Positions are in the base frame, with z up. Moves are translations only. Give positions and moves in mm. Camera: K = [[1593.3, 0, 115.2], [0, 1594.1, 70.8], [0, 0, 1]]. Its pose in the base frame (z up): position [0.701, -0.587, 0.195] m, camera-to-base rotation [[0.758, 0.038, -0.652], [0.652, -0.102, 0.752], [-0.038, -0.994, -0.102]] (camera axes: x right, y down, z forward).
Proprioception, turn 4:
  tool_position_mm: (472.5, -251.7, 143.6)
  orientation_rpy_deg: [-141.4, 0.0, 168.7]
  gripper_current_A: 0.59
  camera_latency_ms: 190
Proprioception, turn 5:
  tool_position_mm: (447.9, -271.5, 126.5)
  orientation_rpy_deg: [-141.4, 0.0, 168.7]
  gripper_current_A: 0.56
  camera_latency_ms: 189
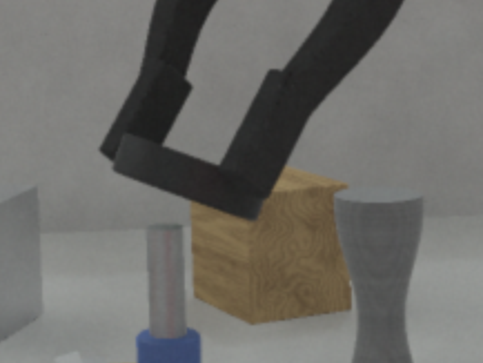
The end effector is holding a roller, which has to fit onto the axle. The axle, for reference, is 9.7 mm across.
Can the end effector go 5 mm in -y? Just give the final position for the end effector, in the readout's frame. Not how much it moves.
(447.9, -276.5, 126.5)
